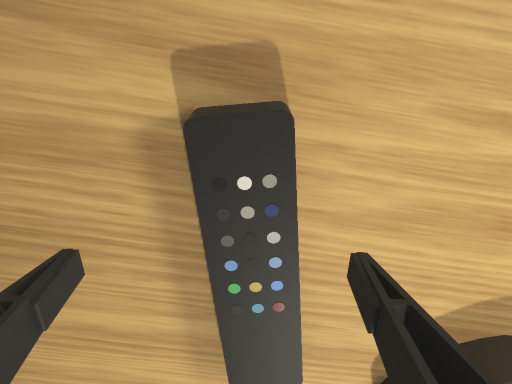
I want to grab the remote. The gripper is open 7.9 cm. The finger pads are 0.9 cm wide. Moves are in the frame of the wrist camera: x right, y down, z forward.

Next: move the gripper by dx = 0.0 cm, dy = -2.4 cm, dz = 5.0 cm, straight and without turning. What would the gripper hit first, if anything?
Nothing

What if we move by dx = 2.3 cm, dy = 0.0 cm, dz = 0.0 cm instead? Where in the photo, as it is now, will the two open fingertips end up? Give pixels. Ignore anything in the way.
(160, 262) and (424, 265)

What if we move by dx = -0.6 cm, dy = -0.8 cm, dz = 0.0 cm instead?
(62, 235) and (328, 238)

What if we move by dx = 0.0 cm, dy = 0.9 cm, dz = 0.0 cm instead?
(82, 293) and (348, 295)
